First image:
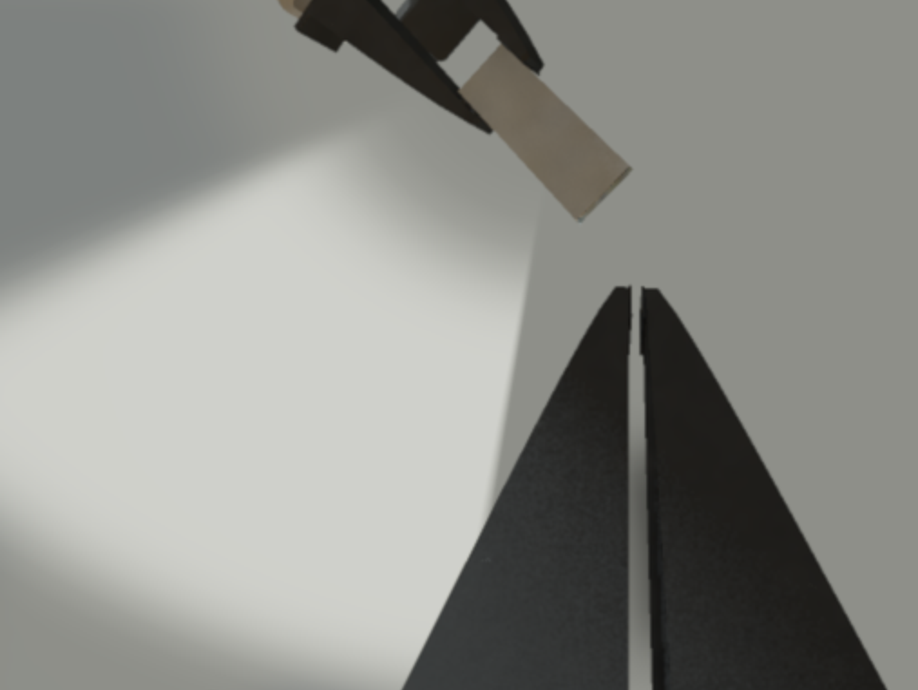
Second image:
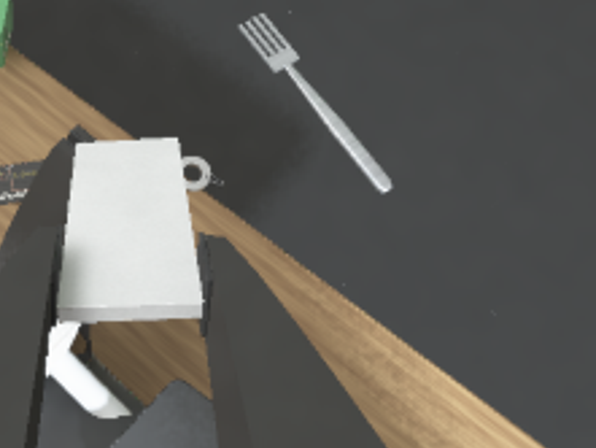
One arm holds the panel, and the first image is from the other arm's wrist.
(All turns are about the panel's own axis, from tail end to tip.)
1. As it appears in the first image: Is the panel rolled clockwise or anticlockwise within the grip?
clockwise

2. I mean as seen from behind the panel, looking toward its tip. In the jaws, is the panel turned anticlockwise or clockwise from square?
anticlockwise

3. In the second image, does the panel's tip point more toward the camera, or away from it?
away

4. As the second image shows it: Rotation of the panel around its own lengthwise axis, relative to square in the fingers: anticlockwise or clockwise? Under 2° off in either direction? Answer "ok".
anticlockwise

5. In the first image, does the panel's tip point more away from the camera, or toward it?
toward

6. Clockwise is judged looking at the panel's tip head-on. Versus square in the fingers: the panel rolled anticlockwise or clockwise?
clockwise
